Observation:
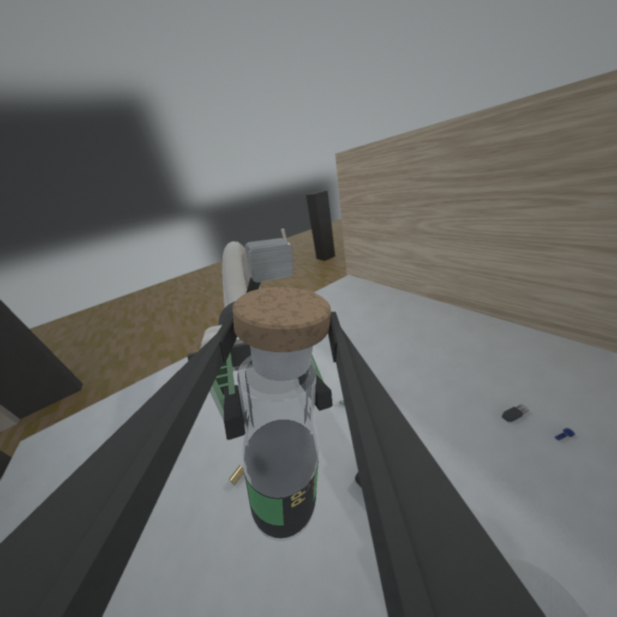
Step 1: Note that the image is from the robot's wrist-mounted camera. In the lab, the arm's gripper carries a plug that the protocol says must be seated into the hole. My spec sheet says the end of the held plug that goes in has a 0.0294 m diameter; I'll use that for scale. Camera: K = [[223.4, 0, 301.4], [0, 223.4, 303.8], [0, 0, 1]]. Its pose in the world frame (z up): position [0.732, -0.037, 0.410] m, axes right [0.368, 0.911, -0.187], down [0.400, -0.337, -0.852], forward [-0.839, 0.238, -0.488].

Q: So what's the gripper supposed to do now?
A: Swing the plug's rear end 3 deg left, pivoting on its leading end. Move the plug 2.3 mm left and 2.0 mm closer to the camera. Then push it straight in.

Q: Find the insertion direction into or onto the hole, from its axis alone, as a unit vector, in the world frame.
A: [0.00, -0.21, -0.98]

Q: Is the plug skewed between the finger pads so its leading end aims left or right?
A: Left

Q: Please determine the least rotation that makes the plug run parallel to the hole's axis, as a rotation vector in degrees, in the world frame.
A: [3, 0, 0]

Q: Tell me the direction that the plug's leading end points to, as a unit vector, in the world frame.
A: [0.01, -0.26, -0.97]

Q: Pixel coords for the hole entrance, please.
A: [277, 369]

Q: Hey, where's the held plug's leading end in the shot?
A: [281, 360]

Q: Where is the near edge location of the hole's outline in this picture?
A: [278, 394]

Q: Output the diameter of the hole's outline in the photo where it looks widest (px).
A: 64

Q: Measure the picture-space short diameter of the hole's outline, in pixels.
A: 44

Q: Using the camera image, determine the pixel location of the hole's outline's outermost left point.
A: [245, 371]

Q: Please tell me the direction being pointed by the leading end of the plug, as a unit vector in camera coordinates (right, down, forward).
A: [-0.05, 0.91, 0.41]

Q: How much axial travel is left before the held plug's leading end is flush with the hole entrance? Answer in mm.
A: 3.5 mm

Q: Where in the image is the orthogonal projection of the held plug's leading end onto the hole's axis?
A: [277, 363]

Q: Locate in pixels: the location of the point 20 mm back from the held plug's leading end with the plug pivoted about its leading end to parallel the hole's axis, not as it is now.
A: [280, 324]

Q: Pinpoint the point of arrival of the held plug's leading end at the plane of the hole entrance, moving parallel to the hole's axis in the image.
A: [281, 366]
